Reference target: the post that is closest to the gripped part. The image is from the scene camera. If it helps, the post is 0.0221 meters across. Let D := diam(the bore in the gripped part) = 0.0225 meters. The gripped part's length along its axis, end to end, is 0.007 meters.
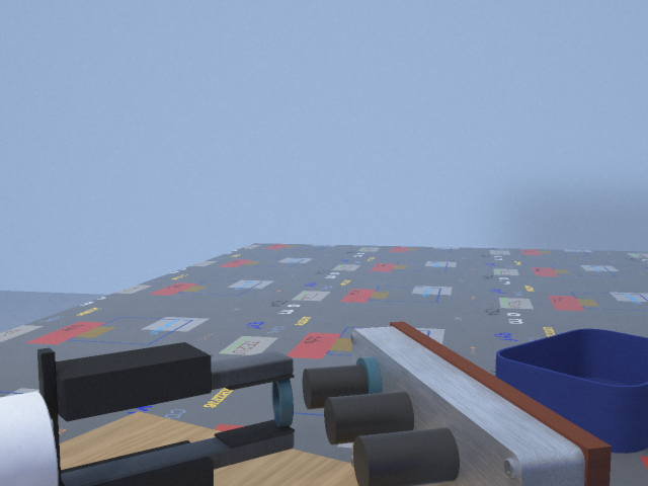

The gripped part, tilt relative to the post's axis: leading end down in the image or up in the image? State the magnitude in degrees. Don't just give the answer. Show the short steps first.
Leading end at (288, 398)
10 mm back along its center line: (270, 400)
If it were straight, that would be at (270, 400)
The difference has a component of 0.2 px down in the image
At about 1.83 px/mm, that's 0.2 / 1.83 = 0.1 mm
Its rear end leans asin(0.1 / 10) = 1° that way, so its leading end points up in the image
So: 1 degree up
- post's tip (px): (306, 388)
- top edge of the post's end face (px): (305, 368)
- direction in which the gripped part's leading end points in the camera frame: [0.97, -0.04, 0.25]
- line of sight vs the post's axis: 78 degrees
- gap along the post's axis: 7.9 mm
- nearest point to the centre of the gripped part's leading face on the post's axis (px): (292, 390)
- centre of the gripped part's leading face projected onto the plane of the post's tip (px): (301, 397)
